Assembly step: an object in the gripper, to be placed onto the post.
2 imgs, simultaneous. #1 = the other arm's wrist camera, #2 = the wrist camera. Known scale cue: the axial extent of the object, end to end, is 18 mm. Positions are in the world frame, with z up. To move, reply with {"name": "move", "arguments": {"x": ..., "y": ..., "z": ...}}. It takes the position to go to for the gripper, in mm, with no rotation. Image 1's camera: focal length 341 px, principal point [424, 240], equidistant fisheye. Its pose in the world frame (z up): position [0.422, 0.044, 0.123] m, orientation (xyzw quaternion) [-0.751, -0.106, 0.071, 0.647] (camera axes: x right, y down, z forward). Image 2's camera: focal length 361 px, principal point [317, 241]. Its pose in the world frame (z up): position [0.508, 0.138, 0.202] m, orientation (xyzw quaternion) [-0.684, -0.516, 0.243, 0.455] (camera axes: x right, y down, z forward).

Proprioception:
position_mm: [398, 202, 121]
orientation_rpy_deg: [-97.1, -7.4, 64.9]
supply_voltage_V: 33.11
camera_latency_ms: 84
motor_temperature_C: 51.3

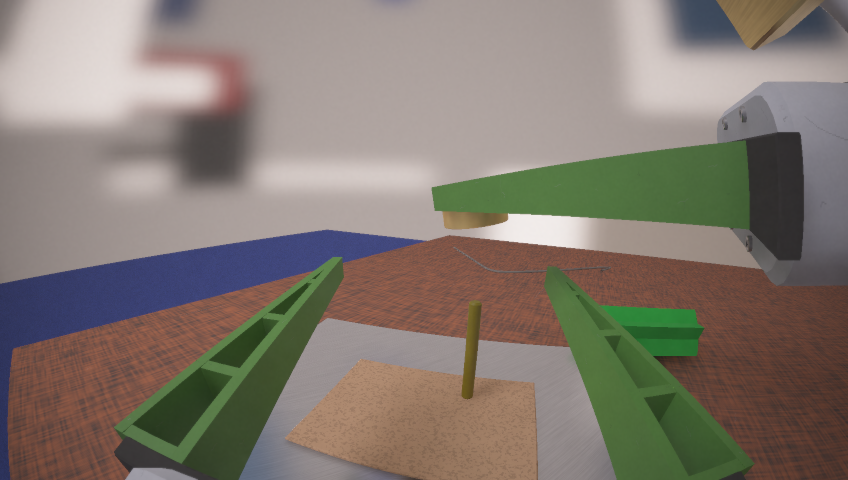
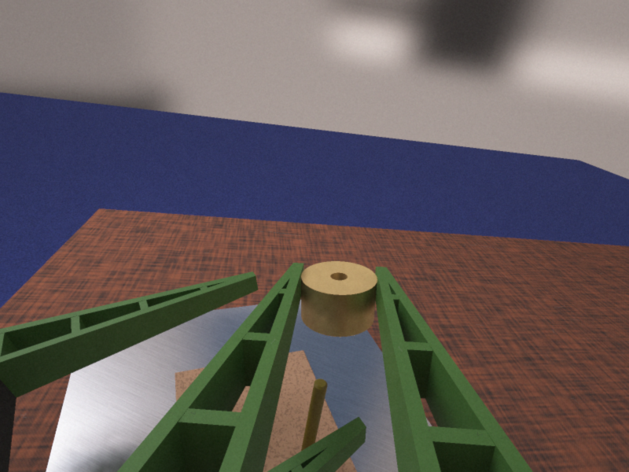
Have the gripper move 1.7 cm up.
{"name": "move", "arguments": {"x": 398, "y": 202, "z": 138}}
